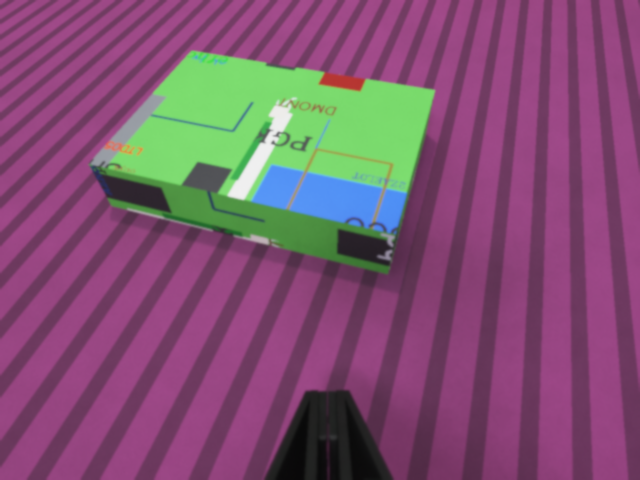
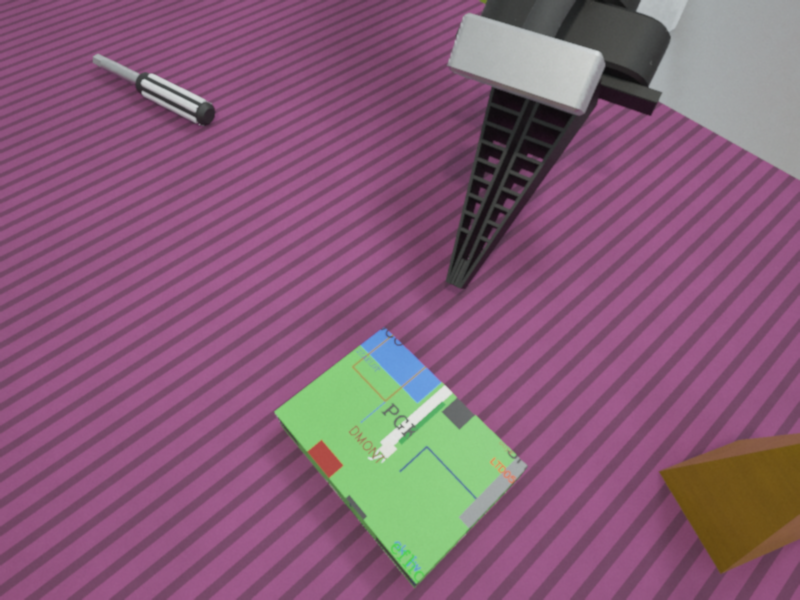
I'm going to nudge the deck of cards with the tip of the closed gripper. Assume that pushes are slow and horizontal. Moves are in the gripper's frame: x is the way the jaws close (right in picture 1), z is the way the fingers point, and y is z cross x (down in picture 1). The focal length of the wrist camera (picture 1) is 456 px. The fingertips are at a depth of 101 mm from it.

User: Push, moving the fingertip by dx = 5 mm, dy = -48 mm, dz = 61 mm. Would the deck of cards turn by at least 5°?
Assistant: Yes
